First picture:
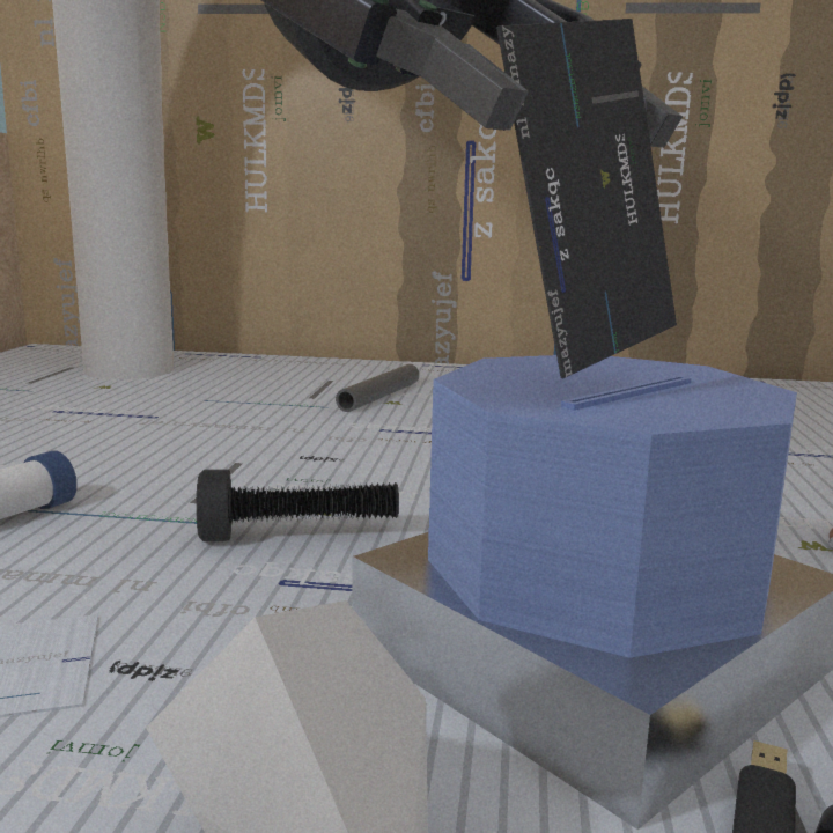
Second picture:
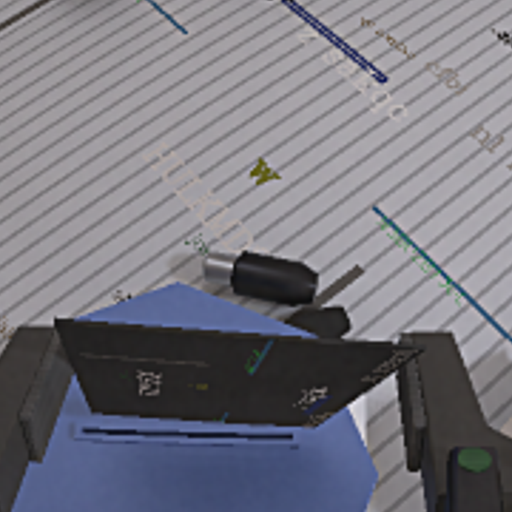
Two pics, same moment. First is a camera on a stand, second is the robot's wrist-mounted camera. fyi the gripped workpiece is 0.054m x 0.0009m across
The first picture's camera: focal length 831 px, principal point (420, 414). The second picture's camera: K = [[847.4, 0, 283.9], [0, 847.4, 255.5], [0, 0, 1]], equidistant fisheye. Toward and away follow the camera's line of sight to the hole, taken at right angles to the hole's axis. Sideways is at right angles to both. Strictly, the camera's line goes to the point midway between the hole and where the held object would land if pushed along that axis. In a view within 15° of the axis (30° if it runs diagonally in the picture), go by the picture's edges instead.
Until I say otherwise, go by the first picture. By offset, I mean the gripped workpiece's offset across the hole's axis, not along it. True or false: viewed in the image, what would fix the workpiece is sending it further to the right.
True

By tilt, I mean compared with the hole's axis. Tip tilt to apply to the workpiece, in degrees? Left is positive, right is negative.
+13°

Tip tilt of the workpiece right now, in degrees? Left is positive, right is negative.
-13°

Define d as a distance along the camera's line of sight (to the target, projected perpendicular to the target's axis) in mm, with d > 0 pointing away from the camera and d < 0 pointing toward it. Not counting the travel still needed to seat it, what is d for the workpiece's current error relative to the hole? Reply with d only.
-5.2
